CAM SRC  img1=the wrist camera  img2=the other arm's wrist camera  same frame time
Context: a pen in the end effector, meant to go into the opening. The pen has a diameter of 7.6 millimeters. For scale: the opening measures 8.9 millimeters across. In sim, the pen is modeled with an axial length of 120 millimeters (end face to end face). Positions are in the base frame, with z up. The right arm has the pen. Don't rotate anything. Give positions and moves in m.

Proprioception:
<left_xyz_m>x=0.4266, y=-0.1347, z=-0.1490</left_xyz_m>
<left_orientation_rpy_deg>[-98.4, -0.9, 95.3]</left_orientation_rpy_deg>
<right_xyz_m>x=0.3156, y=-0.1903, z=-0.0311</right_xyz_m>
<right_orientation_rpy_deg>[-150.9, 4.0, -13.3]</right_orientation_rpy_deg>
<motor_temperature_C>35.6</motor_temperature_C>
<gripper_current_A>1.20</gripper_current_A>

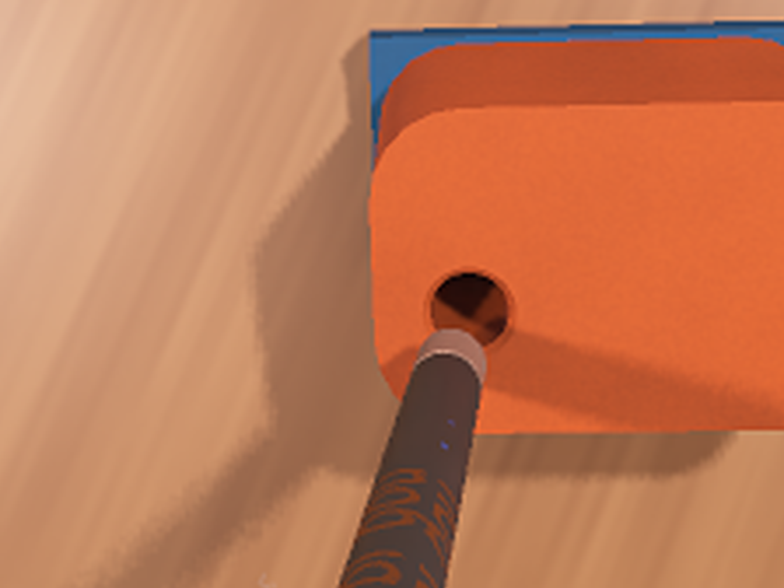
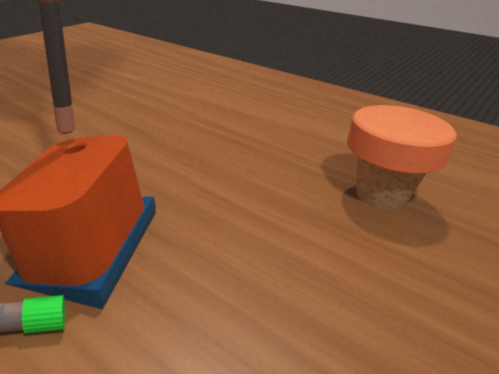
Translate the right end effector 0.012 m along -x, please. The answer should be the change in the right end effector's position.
x=-0.0120, y=0.0000, z=0.0000
